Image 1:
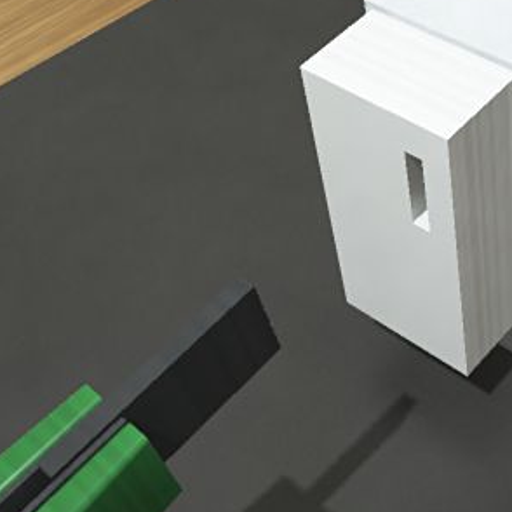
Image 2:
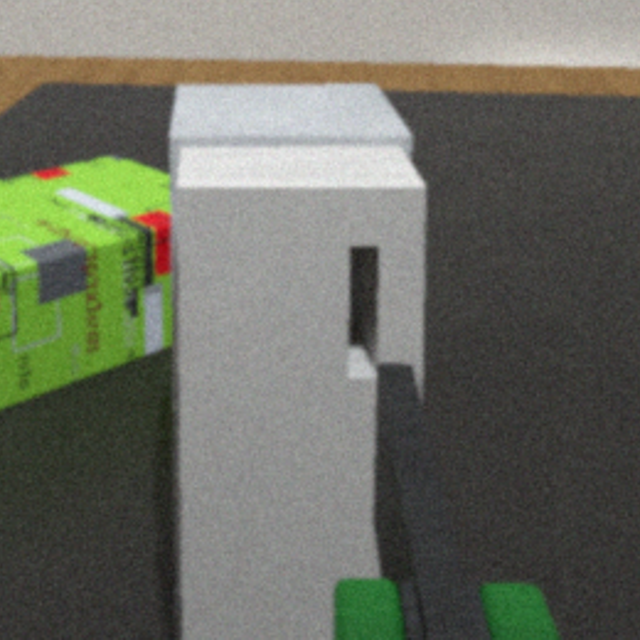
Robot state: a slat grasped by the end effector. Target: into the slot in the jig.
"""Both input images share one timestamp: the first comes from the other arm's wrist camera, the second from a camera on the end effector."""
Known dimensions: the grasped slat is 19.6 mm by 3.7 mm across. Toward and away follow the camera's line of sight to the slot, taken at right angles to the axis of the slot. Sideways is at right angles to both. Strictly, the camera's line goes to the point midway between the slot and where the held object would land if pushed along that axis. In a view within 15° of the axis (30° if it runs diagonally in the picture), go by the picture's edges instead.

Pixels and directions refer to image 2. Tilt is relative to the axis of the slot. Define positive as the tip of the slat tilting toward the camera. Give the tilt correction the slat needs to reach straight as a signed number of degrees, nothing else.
-4

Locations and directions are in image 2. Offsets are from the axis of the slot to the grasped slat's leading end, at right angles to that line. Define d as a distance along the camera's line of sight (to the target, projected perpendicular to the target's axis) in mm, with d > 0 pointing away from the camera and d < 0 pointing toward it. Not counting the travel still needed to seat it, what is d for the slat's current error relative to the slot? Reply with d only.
-3.4

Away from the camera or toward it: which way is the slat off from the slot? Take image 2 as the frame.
toward

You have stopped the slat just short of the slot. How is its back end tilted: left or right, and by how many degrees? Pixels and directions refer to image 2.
Left, 4°

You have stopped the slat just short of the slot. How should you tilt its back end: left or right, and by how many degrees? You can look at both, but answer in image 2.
Right, 4°

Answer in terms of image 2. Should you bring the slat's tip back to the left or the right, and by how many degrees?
The left, 4°

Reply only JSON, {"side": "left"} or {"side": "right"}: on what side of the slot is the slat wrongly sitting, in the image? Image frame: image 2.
{"side": "left"}

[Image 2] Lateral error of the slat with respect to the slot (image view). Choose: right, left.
Left
